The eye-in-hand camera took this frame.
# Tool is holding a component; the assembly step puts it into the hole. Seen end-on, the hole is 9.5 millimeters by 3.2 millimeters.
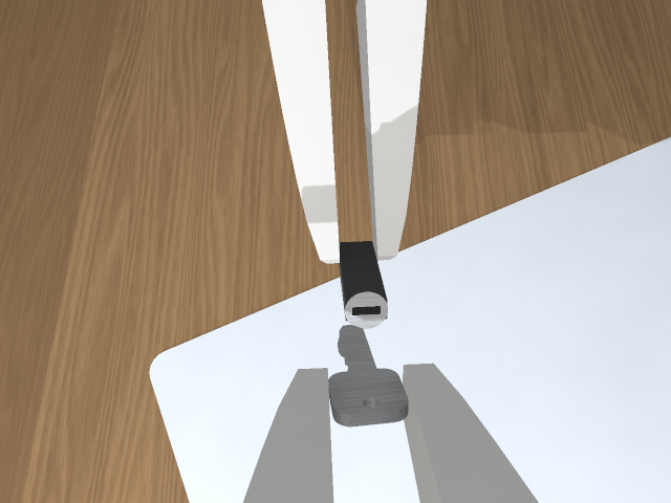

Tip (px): [347, 328]
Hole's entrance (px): [366, 310]
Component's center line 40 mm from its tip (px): [370, 406]
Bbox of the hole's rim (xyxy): [352, 305, 380, 315]
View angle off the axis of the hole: 33°
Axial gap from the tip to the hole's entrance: 18 mm
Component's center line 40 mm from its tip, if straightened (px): [359, 419]
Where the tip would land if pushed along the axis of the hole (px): [343, 299]
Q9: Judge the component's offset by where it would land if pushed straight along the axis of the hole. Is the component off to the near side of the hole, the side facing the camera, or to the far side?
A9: near
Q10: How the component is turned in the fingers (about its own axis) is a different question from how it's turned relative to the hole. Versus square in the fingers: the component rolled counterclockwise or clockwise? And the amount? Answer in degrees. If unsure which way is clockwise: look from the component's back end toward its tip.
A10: 0°
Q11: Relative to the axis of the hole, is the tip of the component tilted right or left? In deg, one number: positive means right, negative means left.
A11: -5
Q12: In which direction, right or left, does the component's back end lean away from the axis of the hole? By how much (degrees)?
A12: Right, 5°
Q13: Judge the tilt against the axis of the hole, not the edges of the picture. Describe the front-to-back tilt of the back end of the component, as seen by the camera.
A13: Leaning toward the camera
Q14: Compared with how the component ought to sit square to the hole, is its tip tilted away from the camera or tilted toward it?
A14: Away from the camera
